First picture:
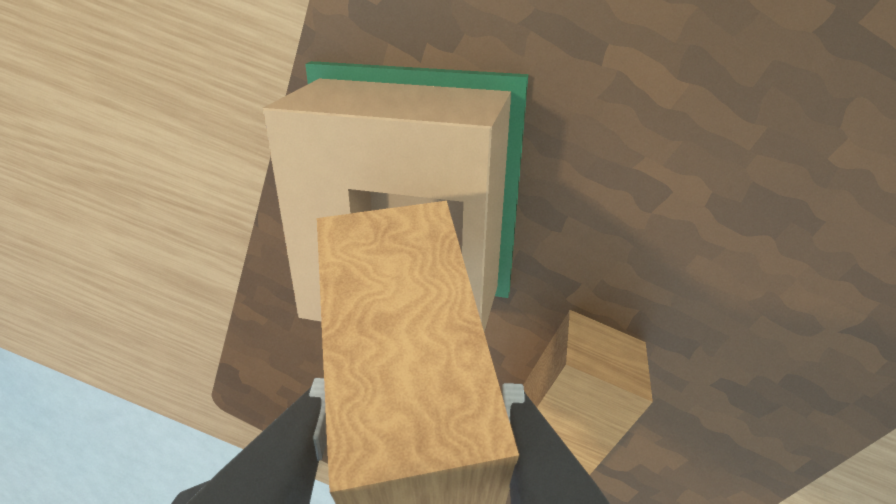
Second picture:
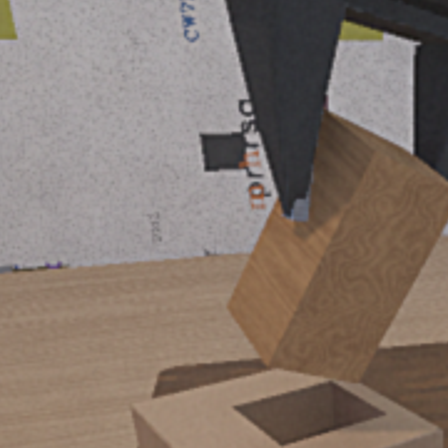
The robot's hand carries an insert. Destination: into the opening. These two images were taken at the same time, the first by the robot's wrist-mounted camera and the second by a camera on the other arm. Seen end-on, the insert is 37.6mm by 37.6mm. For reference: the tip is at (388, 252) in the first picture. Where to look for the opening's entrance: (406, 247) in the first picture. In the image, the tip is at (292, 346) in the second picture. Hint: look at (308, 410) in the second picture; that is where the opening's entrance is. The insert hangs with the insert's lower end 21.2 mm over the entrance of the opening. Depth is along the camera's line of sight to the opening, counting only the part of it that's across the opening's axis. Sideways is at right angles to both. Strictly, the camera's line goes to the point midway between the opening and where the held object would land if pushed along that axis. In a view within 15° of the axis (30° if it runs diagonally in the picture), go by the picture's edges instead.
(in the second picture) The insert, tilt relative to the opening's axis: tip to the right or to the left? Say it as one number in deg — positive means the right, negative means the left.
-30

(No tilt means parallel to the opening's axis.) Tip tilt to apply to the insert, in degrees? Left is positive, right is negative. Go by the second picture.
-30°

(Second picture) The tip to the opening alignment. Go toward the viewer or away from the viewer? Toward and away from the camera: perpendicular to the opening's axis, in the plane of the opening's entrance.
toward

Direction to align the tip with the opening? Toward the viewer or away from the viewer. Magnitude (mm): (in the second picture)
toward, 9.7 mm

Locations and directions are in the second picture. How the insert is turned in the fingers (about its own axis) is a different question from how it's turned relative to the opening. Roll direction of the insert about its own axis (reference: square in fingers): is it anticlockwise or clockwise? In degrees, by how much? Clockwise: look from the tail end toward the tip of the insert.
0°
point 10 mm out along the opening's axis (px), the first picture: (397, 261)
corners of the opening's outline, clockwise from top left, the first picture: (348, 188), (463, 201), (460, 301), (357, 286)
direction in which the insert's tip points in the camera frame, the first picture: [-0.19, -0.74, 0.65]
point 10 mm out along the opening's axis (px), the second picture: (306, 384)
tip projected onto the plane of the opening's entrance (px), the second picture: (297, 400)
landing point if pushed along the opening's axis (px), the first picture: (407, 222)

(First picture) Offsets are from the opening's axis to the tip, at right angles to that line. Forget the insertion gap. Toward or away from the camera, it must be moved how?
Away from the camera
